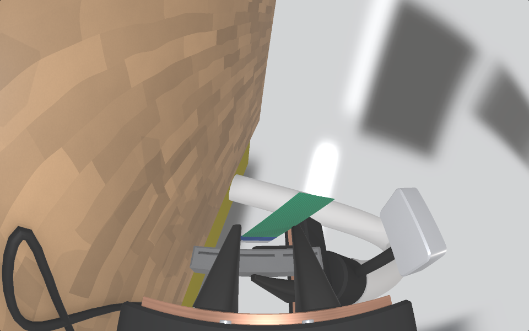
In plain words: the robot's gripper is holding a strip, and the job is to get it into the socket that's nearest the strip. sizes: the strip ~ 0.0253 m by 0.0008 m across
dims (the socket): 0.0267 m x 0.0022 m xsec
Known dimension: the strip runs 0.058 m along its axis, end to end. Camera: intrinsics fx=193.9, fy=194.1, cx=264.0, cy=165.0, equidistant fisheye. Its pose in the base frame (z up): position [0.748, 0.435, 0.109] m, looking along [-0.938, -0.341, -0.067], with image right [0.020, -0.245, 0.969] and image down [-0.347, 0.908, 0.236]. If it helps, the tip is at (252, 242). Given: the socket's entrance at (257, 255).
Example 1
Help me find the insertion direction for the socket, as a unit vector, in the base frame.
[-0.88, 0.45, 0.14]
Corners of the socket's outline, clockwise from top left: (239, 253), (274, 254), (274, 256), (239, 256)
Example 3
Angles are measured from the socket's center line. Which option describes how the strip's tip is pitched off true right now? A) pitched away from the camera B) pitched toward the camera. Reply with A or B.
A
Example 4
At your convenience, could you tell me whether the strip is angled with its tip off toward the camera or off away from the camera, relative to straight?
Away
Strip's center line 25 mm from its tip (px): (275, 226)
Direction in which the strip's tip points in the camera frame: [-0.56, 0.60, 0.57]
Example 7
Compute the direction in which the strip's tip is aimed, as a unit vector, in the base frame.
[-0.76, 0.49, -0.44]
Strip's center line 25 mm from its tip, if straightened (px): (249, 221)
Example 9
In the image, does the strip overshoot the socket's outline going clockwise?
No.
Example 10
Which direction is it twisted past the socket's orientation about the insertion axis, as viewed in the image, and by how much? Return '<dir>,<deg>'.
counterclockwise,15
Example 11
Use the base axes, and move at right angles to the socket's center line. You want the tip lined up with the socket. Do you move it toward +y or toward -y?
-y
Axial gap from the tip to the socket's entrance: 28 mm
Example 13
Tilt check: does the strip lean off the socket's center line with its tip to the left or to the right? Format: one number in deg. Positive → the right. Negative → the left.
-34
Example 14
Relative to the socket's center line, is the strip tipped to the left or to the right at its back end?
Right
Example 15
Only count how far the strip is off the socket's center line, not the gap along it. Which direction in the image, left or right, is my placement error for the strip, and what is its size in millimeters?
Left, 2 mm
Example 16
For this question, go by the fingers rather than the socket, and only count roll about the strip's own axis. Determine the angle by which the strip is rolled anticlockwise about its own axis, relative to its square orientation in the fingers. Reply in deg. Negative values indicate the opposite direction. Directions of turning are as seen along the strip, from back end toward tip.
14
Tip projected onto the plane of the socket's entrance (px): (254, 257)
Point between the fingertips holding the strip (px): (266, 226)
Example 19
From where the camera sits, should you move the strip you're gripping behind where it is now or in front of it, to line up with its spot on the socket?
Behind
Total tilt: 34°
